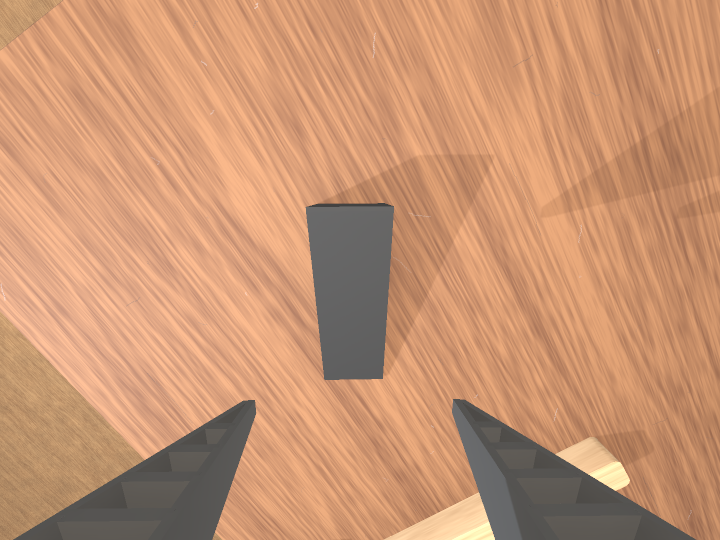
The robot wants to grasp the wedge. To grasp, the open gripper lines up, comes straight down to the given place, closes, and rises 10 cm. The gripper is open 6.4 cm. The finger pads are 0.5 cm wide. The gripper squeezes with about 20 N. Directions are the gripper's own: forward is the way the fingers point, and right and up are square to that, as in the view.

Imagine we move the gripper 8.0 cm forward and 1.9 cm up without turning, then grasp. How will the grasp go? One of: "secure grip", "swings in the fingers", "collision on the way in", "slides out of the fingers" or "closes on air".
secure grip

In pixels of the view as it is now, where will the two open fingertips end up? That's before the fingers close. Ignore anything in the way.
(298, 279) and (410, 279)

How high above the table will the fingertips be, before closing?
1.6 cm

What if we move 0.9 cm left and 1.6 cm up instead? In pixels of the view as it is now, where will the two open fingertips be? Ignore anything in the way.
(221, 362) and (427, 362)
